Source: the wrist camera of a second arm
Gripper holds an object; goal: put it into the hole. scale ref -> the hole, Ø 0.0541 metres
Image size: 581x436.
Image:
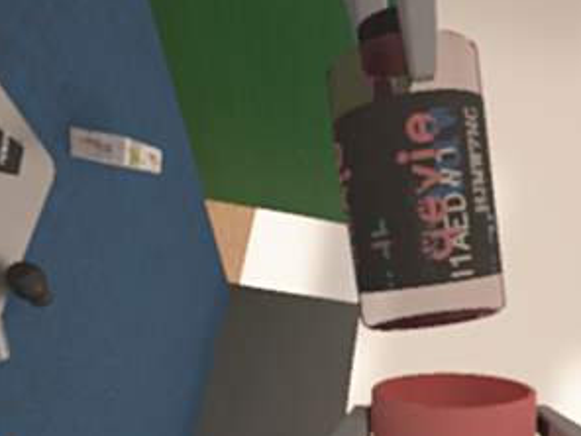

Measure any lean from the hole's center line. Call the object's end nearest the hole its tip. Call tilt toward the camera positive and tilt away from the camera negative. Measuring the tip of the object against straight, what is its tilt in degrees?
-2°

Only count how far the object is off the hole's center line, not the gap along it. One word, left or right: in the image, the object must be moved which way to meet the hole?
right

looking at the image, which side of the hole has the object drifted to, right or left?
left

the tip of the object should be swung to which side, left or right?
left

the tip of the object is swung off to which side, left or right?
right
